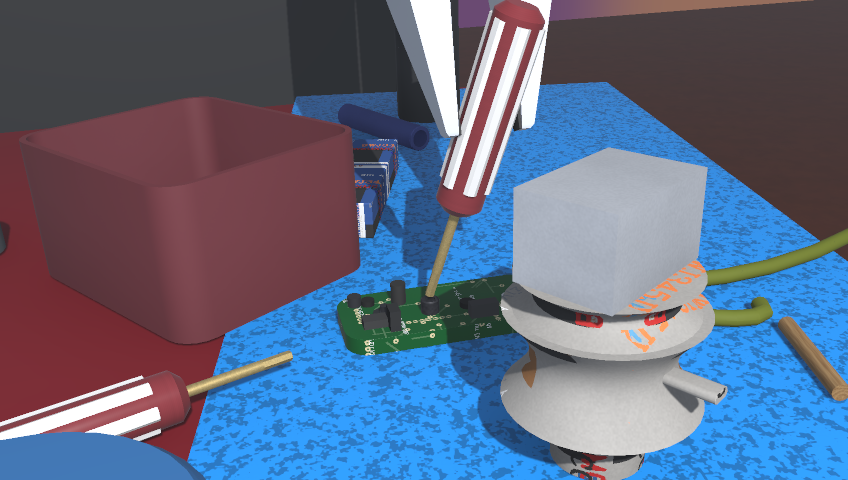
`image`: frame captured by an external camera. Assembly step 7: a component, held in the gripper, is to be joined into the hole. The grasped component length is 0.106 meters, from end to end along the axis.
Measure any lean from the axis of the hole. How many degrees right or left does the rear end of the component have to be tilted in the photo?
17° left.

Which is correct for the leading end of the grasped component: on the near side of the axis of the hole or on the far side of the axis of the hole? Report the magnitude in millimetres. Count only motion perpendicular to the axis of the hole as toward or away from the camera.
Far side, 1 mm

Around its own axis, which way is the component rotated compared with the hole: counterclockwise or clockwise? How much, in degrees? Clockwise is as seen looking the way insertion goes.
Hard to tell from this view: probably between 30° clockwise and 18° counterclockwise. I'd look again from closer, or from another side.

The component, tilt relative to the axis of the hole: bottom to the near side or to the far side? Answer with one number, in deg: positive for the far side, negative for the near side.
6

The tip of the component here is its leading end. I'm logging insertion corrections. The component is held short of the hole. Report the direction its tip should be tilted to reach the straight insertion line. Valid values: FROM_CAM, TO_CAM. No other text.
TO_CAM

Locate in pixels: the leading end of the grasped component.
[429, 294]

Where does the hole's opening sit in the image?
[429, 298]

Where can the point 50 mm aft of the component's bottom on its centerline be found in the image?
[469, 171]

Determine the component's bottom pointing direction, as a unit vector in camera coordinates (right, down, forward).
[-0.26, 0.85, 0.46]

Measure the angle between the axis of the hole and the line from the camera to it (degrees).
63°

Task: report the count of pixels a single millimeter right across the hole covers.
2.8

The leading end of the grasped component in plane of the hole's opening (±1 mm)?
Yes

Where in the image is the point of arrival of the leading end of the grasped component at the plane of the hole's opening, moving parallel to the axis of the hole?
[429, 297]

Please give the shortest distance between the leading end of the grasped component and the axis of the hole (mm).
1 mm
